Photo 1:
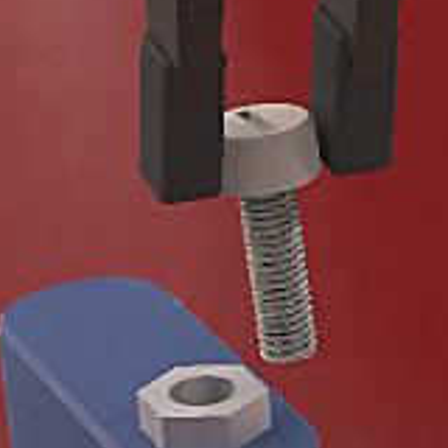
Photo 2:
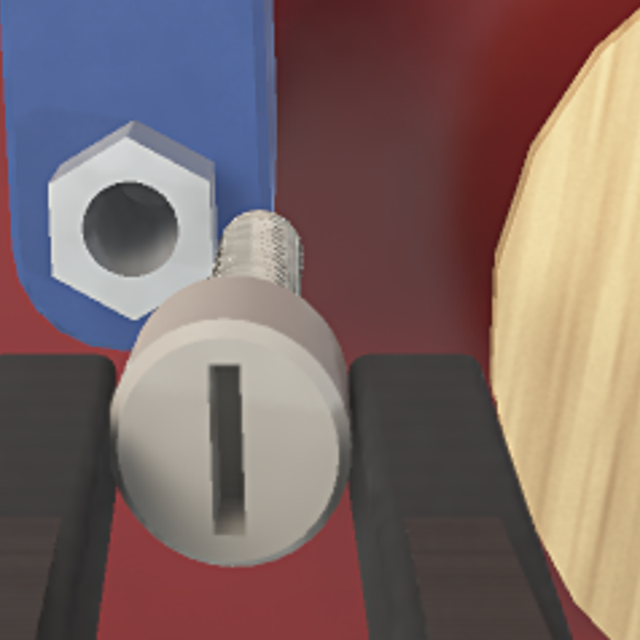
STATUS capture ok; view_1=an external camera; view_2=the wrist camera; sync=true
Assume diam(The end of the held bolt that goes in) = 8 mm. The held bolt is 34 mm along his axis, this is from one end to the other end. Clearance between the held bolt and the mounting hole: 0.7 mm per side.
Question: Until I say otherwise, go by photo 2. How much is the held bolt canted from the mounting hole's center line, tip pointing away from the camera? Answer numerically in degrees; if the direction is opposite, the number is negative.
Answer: +3

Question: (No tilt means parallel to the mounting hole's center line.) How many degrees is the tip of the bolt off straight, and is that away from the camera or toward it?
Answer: 3°, away from the camera

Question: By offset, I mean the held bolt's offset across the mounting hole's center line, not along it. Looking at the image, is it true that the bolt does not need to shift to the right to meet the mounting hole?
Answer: Yes

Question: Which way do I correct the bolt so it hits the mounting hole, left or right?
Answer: left

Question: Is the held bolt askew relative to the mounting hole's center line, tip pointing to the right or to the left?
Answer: Right

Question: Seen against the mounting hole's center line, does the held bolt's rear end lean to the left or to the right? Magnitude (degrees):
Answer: 3 degrees left
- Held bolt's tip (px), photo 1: (289, 352)
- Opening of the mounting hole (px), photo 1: (202, 390)
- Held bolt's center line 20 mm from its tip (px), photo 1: (270, 215)
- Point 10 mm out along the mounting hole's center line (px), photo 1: (196, 324)
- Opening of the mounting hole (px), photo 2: (130, 229)
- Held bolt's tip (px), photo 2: (260, 250)
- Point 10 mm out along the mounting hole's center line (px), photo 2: (112, 275)
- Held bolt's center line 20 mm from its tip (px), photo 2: (244, 348)
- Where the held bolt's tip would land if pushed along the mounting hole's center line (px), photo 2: (261, 237)
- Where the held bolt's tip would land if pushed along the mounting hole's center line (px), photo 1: (290, 371)
